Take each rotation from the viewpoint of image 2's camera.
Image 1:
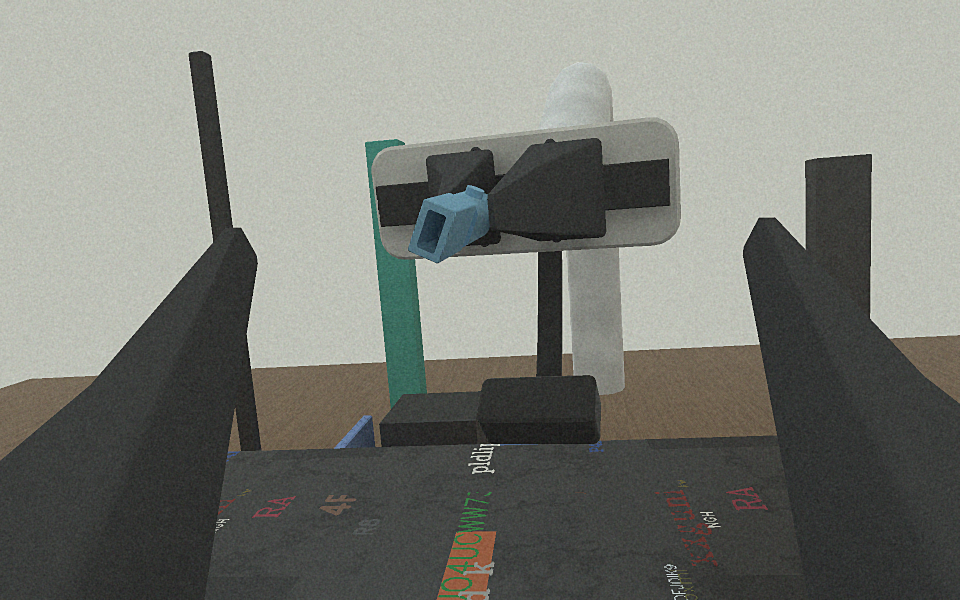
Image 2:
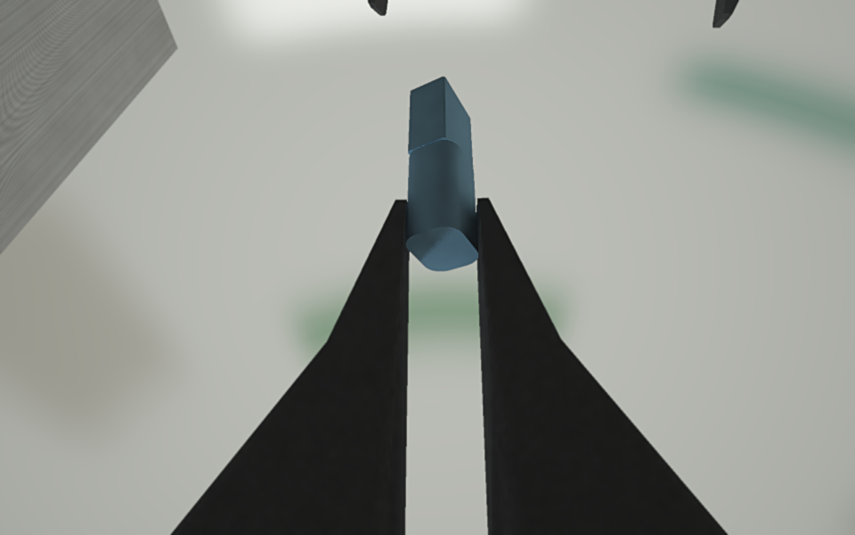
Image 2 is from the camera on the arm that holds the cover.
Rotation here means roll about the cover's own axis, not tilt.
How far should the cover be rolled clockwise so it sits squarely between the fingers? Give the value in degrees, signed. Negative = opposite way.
26.2
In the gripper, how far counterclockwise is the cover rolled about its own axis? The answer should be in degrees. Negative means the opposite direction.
26.2
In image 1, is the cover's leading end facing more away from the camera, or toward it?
Toward
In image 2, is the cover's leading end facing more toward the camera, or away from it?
Away
